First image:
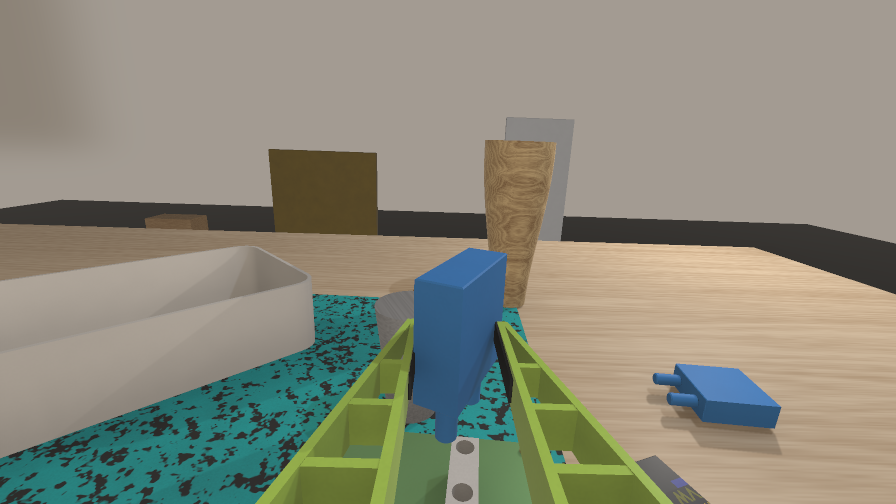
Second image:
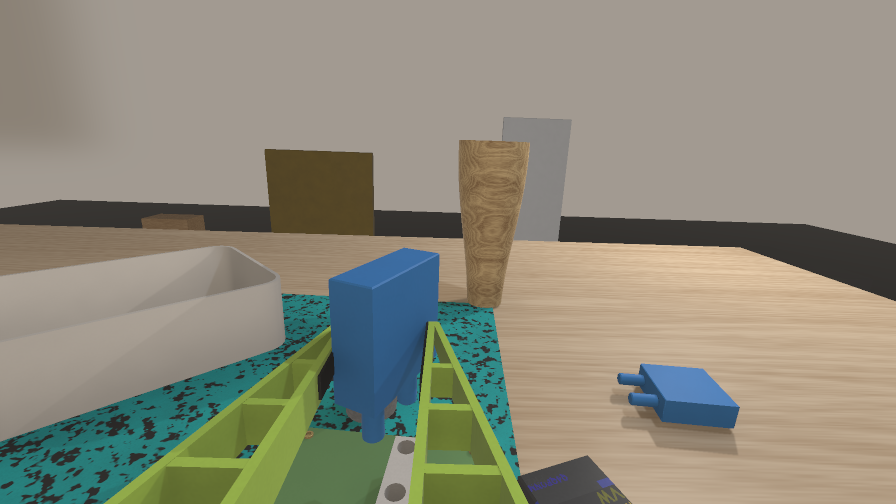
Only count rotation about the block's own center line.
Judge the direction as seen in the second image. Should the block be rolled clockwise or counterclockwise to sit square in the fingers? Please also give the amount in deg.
Counterclockwise, 25.2°
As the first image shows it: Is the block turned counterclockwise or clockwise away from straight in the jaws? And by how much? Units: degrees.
Clockwise, 25.2°
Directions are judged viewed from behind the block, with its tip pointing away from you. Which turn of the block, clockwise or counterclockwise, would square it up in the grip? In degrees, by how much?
Counterclockwise, 25.2°
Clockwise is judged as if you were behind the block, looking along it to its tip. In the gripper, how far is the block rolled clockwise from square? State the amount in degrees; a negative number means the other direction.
+25.2
